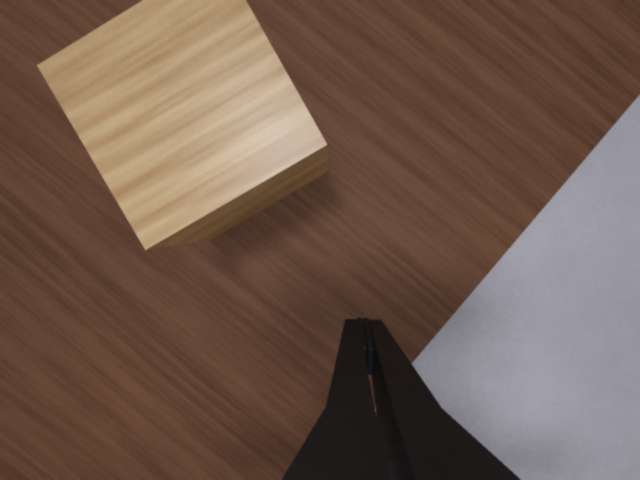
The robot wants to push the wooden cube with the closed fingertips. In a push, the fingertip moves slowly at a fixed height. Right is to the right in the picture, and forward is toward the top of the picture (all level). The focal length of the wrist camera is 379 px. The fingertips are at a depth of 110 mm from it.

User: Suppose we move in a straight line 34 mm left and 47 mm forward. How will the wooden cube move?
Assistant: It slides along with almost no turn.

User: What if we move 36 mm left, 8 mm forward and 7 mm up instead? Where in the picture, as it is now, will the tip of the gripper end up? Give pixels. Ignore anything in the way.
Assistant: (232, 307)

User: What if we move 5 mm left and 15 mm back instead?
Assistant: (344, 378)

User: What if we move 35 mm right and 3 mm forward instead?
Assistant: (485, 321)
